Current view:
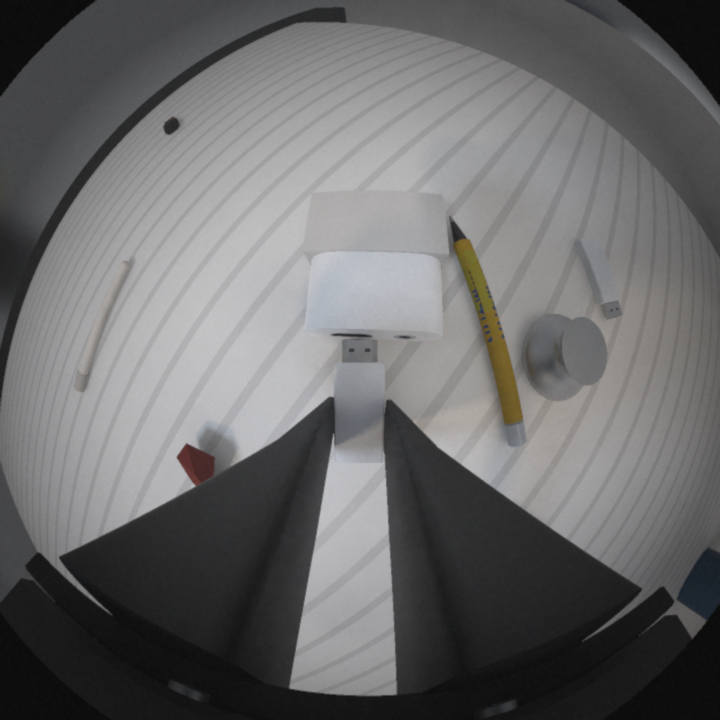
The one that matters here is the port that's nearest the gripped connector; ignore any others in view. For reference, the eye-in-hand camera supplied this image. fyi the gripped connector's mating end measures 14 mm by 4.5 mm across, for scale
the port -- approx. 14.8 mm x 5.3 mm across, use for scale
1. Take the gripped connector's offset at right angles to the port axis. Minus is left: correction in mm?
-3.6 mm
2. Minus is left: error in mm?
3.6 mm
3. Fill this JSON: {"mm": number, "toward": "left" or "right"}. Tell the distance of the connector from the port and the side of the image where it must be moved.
{"mm": 3.6, "toward": "left"}
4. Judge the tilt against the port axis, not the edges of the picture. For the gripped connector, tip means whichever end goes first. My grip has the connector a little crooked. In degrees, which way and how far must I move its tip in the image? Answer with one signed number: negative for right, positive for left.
-2.4°
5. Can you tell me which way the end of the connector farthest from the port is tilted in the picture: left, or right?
Right
